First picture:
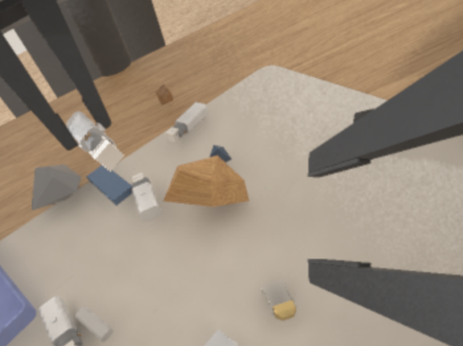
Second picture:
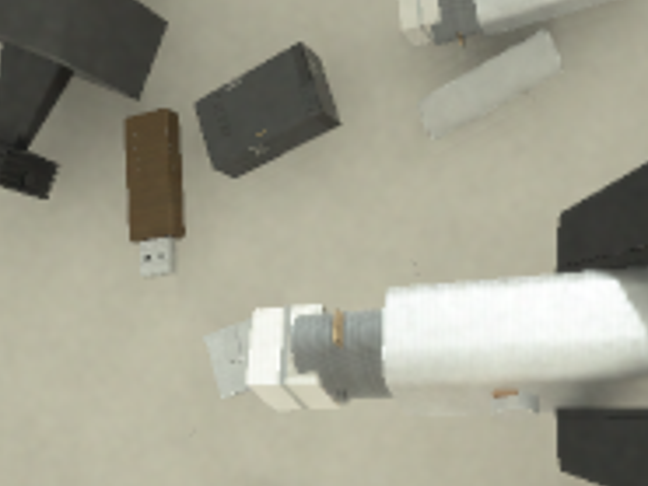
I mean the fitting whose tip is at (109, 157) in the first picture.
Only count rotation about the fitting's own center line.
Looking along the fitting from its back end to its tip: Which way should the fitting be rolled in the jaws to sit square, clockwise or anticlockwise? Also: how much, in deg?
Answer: Anticlockwise, 18°
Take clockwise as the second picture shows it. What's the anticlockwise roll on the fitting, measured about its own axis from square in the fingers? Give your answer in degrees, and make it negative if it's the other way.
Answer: -18
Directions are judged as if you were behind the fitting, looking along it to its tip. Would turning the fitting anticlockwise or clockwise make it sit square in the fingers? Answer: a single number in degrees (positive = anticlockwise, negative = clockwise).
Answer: +18
